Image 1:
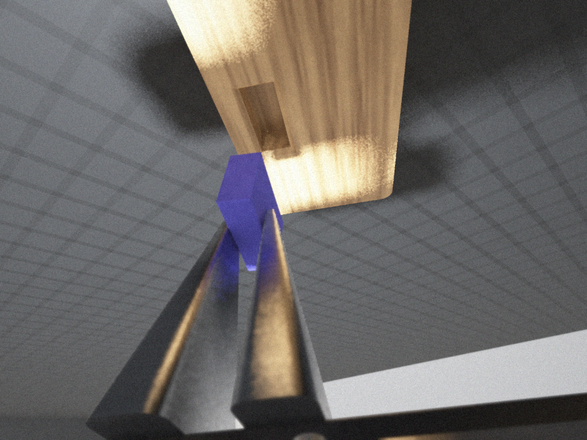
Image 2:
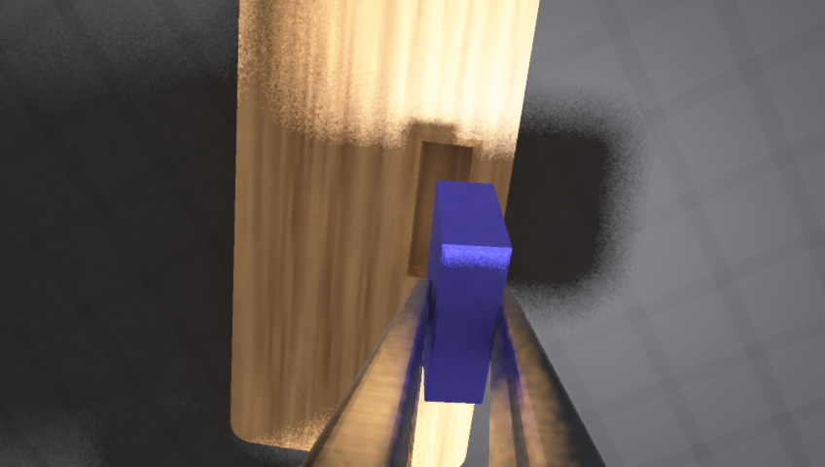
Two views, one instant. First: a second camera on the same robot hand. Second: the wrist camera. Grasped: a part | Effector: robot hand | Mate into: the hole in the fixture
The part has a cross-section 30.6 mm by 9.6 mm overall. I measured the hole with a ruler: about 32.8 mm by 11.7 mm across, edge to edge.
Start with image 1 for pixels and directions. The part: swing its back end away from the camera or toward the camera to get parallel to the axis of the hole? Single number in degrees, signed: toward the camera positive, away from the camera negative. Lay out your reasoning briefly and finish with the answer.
If it were straight, the part would be seen about 55° from end-on
It's seen about 43° from end-on
Its back end leans 55 - 43 = 12° toward the camera, so its leading end points away from the camera
Answer: -12
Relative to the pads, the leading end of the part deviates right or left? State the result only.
right
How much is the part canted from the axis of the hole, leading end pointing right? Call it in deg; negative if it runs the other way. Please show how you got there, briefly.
Leading end at [259, 190]
20 mm back along its center line: [249, 237]
If it were straight, that would be at [261, 245]
The difference has a component of 10.9 px left
At about 3.4 px/mm, that's 10.9 / 3.4 = 3.2 mm
Its back end leans asin(3.2 / 20) = 9° that way, so its leading end points right
Answer: 9
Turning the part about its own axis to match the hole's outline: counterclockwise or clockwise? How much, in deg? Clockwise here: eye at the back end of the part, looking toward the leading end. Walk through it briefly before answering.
Across its leading end, its midline runs from [246, 192] to [271, 189]
Matched to the hole, that would run from [246, 191] to [272, 189]
So it's rolled about 2° counterclockwise
Answer: clockwise, 2 degrees
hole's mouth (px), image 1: [267, 124]
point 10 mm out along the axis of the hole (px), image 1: [268, 145]
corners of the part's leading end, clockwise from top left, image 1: [232, 155], [260, 152], [281, 220], [258, 222]
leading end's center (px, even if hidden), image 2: [454, 256]
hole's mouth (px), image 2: [438, 215]
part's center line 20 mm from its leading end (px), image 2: [464, 329]
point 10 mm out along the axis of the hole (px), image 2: [436, 227]
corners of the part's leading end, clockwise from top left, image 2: [438, 181], [489, 185], [468, 321], [424, 319]
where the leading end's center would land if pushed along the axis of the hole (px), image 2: [455, 218]
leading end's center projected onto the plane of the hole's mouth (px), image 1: [256, 126]
